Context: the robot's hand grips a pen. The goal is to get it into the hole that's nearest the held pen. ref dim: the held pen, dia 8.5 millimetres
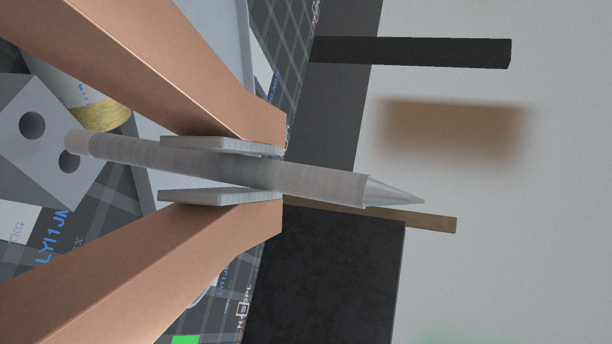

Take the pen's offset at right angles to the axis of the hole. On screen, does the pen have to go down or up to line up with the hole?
Up
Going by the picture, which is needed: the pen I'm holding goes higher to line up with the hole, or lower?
higher
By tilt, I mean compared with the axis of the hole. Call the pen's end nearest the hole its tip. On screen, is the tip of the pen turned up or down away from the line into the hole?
up
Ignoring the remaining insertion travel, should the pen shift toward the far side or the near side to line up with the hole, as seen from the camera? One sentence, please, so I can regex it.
It should shift toward the near side.
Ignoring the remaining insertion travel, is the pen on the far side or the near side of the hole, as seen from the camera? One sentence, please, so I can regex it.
It is on the far side.
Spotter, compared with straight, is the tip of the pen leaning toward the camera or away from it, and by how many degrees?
Away from the camera, 2°
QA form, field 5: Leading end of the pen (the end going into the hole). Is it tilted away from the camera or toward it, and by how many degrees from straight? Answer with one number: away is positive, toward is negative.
2°
